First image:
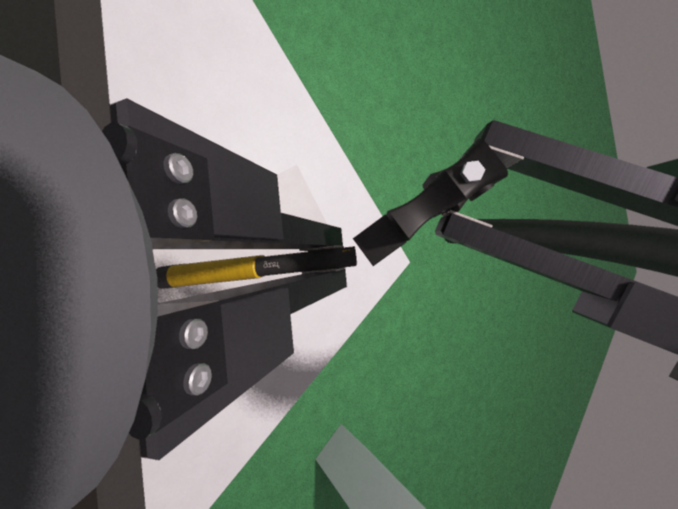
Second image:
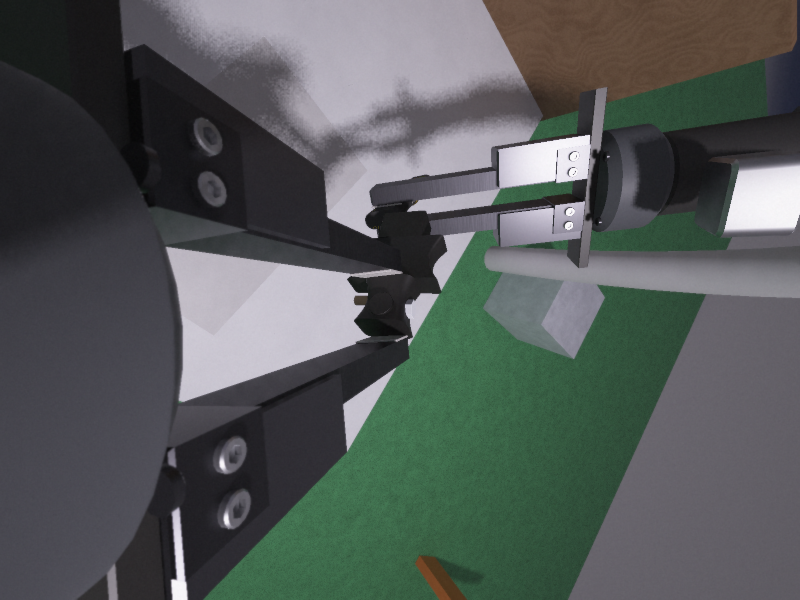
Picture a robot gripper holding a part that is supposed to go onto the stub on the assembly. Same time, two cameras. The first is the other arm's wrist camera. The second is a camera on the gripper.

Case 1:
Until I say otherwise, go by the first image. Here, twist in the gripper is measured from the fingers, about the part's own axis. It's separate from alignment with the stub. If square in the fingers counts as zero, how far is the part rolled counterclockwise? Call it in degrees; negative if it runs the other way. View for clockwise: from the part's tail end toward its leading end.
-11

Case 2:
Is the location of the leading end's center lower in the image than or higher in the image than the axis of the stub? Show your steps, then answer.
Leading end at [362, 253], stub at [355, 255]
Gap along the axis ≈ 4.9 mm
Pushed straight on, it lands at [352, 254]
Its miss has a component of 2.0 px up in the image
Scale that way ≈ 1.95 px/mm
Offset = 2.0 / 1.95 = 1.0 mm
Final answer: higher

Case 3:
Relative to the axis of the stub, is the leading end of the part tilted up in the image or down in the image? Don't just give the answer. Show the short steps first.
Leading end at [362, 253]
50 mm back along its center line: [450, 189]
If it were straight, that would be at [472, 240]
The difference has a component of 54.4 px up in the image
At about 2.18 px/mm, that's 54.4 / 2.18 = 25.0 mm
Its tail end leans asin(25.0 / 50) = 30° that way, so its leading end points down in the image
Final answer: down

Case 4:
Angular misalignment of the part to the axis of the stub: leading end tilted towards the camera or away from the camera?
towards

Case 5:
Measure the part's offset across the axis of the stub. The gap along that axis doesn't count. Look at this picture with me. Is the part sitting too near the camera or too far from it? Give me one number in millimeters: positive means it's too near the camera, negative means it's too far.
+18.5 mm

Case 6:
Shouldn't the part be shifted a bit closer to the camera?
No

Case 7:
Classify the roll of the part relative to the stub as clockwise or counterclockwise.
clockwise
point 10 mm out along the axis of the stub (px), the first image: [373, 253]
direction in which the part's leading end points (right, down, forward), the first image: [-0.80, 0.59, 0.07]
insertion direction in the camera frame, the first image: [-0.99, 0.11, 0.12]
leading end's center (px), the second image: [407, 221]
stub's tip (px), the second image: [380, 219]
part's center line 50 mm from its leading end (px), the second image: [391, 295]
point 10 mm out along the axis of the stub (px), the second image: [374, 224]
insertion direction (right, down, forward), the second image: [0.27, -0.49, 0.83]
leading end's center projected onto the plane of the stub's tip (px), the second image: [410, 218]

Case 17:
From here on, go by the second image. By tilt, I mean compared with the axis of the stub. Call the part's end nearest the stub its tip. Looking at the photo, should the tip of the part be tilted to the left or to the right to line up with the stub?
To the right.

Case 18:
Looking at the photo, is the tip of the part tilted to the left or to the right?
To the left.
